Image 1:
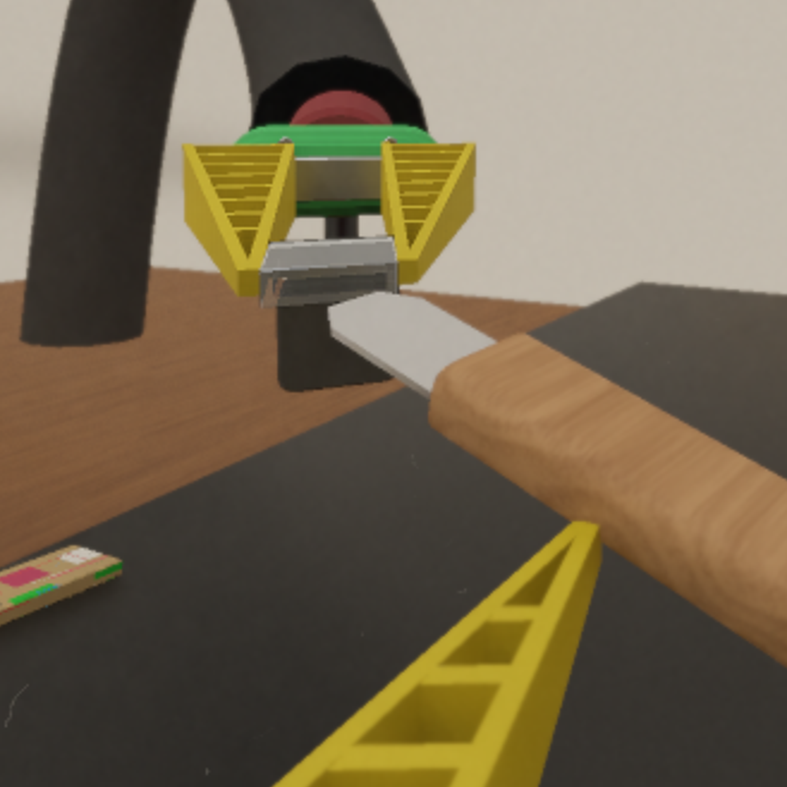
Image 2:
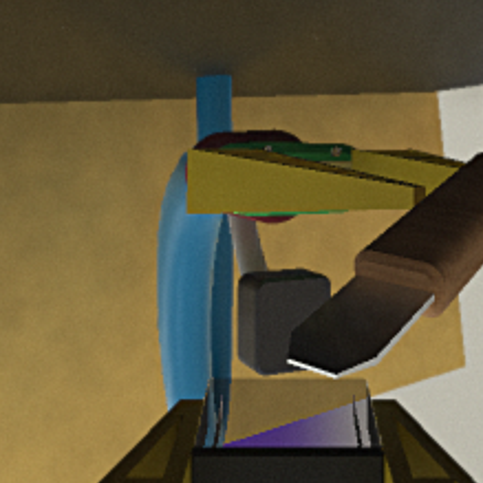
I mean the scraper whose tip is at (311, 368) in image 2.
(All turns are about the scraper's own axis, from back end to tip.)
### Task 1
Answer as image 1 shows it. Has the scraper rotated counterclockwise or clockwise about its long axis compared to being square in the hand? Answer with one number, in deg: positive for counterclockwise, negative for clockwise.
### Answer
-22.6
